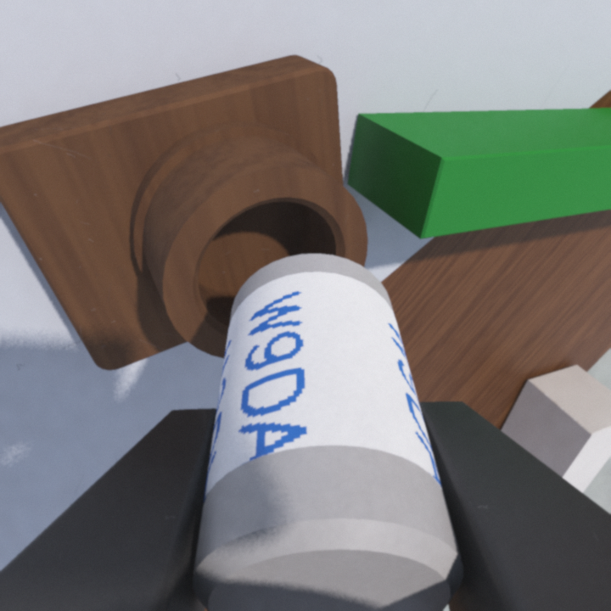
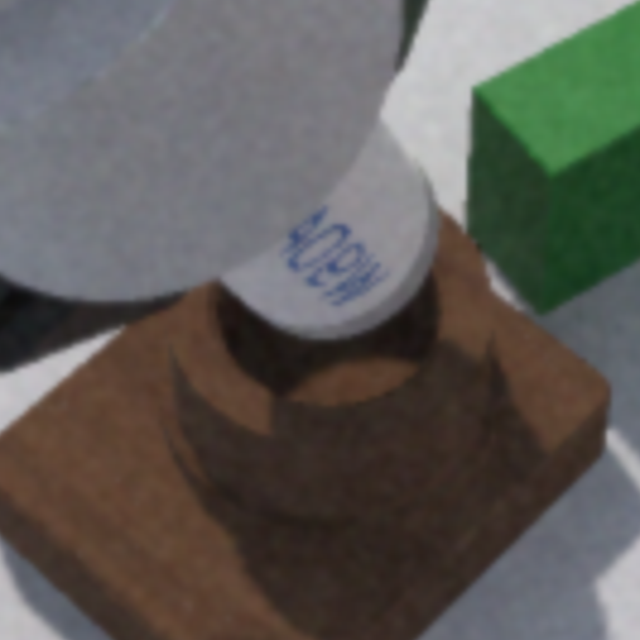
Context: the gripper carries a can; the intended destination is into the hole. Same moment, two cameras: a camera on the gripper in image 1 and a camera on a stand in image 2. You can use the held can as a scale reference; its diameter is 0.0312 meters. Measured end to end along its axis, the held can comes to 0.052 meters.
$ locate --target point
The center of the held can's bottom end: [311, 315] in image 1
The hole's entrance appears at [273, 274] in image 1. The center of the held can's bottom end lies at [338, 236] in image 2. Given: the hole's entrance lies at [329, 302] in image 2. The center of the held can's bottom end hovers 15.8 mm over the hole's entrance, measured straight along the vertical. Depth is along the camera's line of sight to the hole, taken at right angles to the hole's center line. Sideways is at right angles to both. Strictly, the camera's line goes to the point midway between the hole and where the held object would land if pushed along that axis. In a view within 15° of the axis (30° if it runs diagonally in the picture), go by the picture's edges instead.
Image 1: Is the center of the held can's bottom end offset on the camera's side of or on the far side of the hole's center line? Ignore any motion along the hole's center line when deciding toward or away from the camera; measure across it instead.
far side
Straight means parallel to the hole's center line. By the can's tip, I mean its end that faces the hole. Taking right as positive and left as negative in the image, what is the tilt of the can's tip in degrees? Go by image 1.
21°
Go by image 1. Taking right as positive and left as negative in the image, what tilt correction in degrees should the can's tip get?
-21°
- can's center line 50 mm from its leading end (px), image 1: [328, 586]
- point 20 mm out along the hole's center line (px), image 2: [328, 222]
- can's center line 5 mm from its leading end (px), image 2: [327, 225]
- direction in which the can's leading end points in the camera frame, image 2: [0.34, 0.45, 0.83]
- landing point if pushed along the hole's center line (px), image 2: [338, 299]
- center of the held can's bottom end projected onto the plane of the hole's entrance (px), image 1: [279, 274]
